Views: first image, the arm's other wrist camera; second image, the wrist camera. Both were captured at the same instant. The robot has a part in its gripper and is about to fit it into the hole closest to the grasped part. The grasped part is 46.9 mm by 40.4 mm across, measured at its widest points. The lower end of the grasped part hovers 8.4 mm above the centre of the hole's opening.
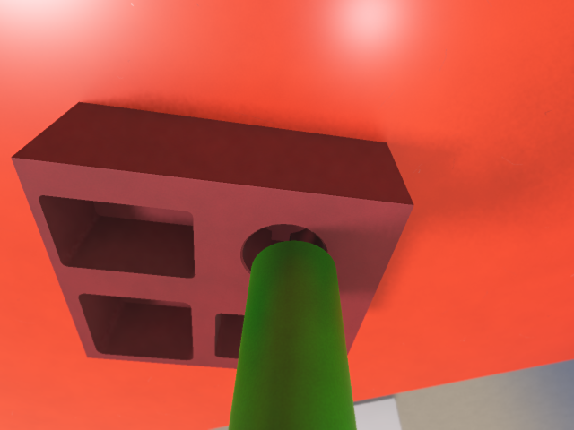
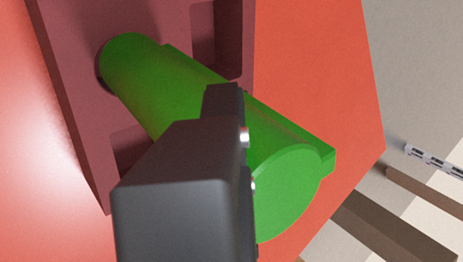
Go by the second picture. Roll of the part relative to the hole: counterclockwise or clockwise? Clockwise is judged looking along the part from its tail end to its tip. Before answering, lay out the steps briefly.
Across its tip, its midline runs from (97, 76) to (163, 52)
Matched to the hole, that would run from (96, 71) to (164, 56)
So it's rolled about 8° counterclockwise
=> counterclockwise
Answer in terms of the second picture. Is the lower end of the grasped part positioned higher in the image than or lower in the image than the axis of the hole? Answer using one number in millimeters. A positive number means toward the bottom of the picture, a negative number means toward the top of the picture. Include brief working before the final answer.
Tip at (131, 63), hole at (127, 67)
Gap along the axis ≈ 8.4 mm
Pushed straight in, it lands at (126, 60)
Its miss has a component of 7.0 px toward the top of the picture
Scale that way ≈ 1.48 px/mm
Offset = 7.0 / 1.48 = 4.7 mm
=> -4.7
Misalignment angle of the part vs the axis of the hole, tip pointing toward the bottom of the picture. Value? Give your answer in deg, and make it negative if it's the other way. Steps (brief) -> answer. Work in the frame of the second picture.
Tip at (131, 63)
50 mm back along its center line: (164, 93)
If it were straight, that would be at (168, 90)
The difference has a component of 1.4 px toward the bottom of the picture
At about 1.72 px/mm, that's 1.4 / 1.72 = 0.8 mm
Its tail end leans asin(0.8 / 50) = 1° that way, so its tip points toward the top of the picture
=> -1
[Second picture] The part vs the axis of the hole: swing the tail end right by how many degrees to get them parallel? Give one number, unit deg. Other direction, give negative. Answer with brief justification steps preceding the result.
Tip at (131, 63)
50 mm back along its center line: (164, 93)
If it were straight, that would be at (168, 90)
The difference has a component of 4.3 px left
At about 1.76 px/mm, that's 4.3 / 1.76 = 2.4 mm
Its tail end leans asin(2.4 / 50) = 3° that way, so its tip points right
=> +3
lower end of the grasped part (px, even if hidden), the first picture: (293, 271)
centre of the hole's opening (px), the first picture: (284, 257)
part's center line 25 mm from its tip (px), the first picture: (293, 313)
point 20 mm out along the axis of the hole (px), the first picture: (283, 289)
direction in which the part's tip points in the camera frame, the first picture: [0.01, -0.58, 0.82]
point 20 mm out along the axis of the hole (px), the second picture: (139, 76)
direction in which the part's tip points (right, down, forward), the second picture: [-0.56, -0.46, 0.69]
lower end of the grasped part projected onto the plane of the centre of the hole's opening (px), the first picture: (293, 258)
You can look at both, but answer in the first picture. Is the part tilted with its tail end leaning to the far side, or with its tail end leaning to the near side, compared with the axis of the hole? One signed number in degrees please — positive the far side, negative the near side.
-3
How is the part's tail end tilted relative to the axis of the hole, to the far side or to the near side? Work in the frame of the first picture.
near side
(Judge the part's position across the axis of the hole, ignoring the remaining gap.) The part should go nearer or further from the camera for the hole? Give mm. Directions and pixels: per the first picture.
Nearer, 1.0 mm.
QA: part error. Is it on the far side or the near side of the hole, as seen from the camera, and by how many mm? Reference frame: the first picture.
Far side, 1.0 mm
